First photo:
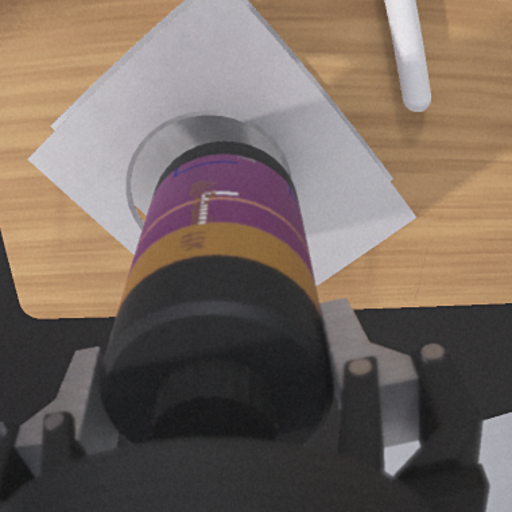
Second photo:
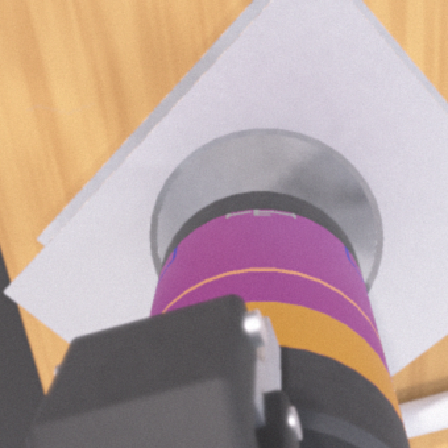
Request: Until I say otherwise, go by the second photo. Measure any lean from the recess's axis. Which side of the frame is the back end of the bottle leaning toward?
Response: Right
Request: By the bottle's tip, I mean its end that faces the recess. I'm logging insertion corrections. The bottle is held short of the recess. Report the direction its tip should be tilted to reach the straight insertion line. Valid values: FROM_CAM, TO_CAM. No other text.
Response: TO_CAM
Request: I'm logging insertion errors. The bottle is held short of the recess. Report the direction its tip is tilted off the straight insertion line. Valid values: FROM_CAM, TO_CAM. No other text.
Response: FROM_CAM
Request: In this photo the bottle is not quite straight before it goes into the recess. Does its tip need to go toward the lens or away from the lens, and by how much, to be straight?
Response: Toward the lens, 3°
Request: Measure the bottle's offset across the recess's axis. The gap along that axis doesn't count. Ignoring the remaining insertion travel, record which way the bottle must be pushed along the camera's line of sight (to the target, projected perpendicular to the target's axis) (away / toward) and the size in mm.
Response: Toward, 6.6 mm
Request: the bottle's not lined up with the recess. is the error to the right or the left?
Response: to the left
